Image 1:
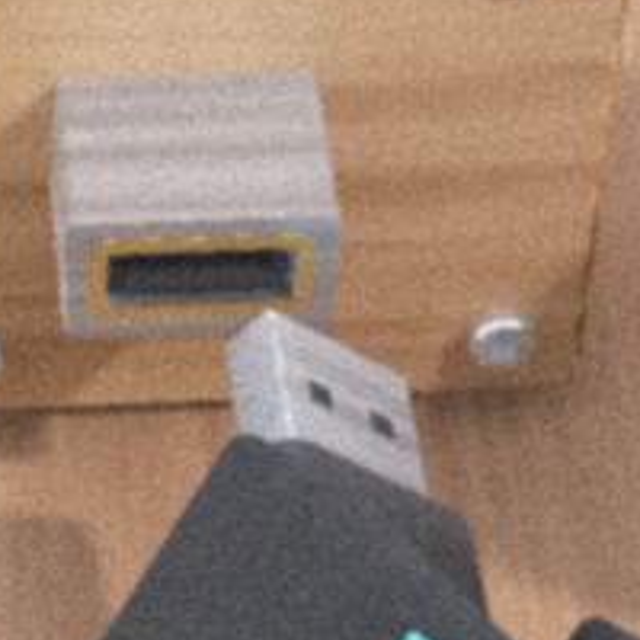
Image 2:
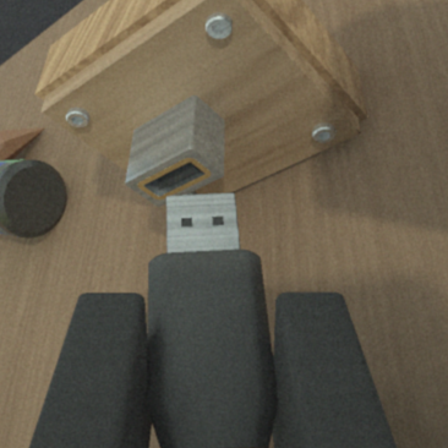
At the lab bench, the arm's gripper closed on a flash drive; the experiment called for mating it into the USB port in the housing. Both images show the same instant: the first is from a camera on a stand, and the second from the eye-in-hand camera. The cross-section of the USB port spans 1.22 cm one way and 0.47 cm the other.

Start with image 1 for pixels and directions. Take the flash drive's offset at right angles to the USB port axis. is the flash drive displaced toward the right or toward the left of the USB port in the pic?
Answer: toward the right
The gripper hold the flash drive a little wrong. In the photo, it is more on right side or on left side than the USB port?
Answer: Right side
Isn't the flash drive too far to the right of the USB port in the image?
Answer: Yes
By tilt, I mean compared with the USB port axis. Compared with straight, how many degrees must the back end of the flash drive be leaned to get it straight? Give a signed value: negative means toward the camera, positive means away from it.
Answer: -6°
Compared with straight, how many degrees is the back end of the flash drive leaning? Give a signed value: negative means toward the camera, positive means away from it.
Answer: +6°
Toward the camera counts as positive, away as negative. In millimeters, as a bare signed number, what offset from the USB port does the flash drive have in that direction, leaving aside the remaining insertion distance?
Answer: -1.7
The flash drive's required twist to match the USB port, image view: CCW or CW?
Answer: CCW
